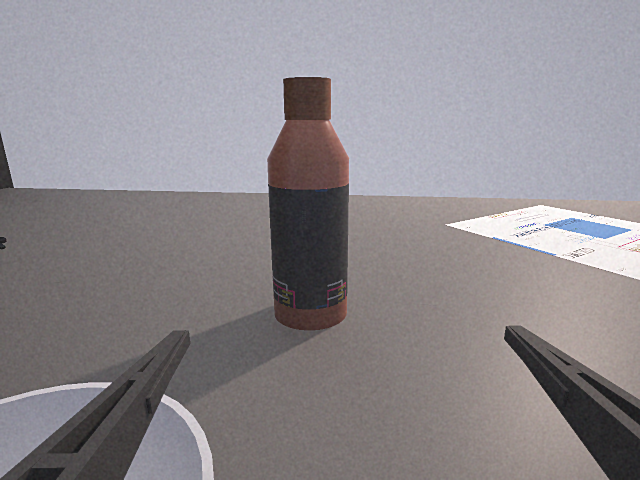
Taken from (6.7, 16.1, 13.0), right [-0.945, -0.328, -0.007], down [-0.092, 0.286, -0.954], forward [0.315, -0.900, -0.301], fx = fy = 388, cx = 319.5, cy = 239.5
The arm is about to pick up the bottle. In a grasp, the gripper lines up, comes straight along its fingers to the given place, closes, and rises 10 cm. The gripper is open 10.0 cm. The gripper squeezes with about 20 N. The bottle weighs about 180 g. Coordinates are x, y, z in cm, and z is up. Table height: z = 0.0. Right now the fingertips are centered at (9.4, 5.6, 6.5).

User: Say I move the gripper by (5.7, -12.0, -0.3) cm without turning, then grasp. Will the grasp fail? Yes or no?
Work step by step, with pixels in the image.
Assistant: Open fingertips: (233, 230) and (388, 228)
Their height above the table: 6.2 cm
Way in: clear.
The fingers overlap it by 2.0 cm from their tips.
Width at the pads: 4.8 cm
Once gripped, the pads press on it about 10° from head-on.
Weight: about 180 g
Center of mass: (309, 223)
The pads can hold that.
Answer: No
